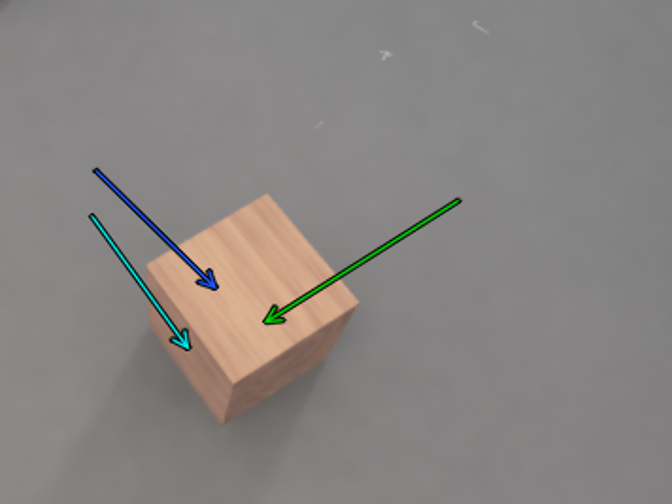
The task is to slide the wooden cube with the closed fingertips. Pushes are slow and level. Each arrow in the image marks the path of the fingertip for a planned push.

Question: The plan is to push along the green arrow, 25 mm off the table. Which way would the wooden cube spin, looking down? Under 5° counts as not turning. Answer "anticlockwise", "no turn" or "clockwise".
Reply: clockwise
